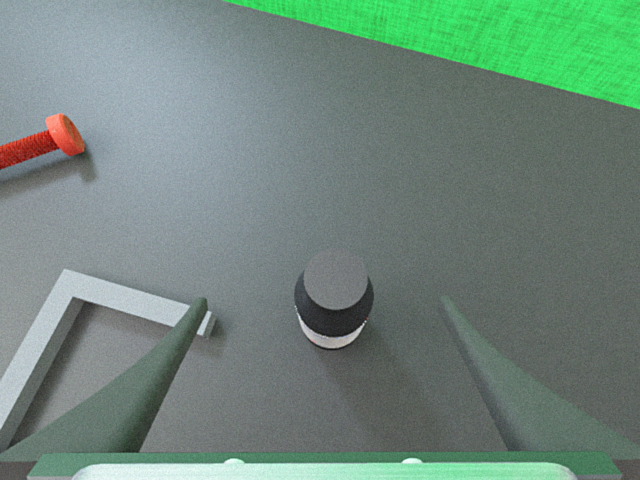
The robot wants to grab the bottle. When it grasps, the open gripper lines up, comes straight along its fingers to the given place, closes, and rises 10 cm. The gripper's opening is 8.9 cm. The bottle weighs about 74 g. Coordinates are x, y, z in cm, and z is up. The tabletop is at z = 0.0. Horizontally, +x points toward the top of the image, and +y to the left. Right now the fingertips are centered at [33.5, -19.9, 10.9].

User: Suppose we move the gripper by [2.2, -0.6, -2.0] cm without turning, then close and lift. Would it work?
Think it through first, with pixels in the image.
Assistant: Open fingertips: [238, 267] and [432, 266]
Their height above the table: 8.9 cm
Way in: clear.
The fingers overlap it by 1.2 cm from their tips.
Width at the pads: 2.7 cm
Once gripped, the pads press on it head-on.
Weight: about 74 g
Center of mass: [332, 304]
The pads can hold that.
Answer: Yes

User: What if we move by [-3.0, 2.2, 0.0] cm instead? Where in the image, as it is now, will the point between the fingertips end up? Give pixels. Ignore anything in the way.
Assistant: [259, 387]

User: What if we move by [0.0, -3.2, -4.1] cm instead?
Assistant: [388, 322]

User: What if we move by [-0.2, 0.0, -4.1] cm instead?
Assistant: [322, 327]

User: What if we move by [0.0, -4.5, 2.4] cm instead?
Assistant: [460, 286]

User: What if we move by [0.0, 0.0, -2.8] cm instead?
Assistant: [322, 317]

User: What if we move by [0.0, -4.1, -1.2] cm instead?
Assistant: [420, 310]

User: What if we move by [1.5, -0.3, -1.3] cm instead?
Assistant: [329, 275]

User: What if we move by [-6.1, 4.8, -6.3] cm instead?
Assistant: [222, 459]
